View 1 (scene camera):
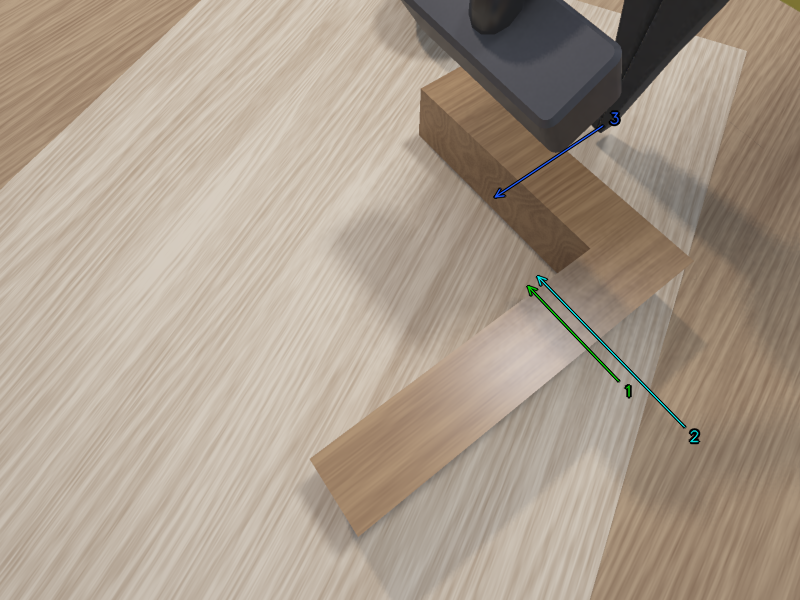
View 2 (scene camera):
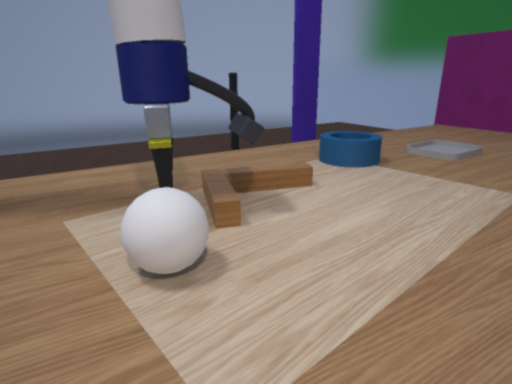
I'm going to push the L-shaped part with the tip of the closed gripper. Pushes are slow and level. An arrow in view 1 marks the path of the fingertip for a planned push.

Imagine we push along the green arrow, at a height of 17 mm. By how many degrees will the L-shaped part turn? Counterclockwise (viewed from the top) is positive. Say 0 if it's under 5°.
0
